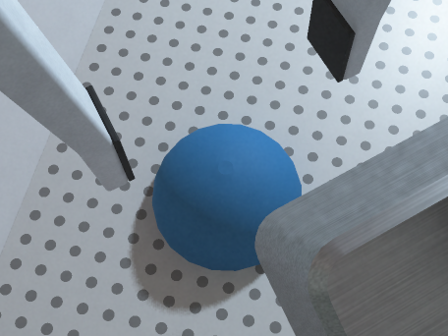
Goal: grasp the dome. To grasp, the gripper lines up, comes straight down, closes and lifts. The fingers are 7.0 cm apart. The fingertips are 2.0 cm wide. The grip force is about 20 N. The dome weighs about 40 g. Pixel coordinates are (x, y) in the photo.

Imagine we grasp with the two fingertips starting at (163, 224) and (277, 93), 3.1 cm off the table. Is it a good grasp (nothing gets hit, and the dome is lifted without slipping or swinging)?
No
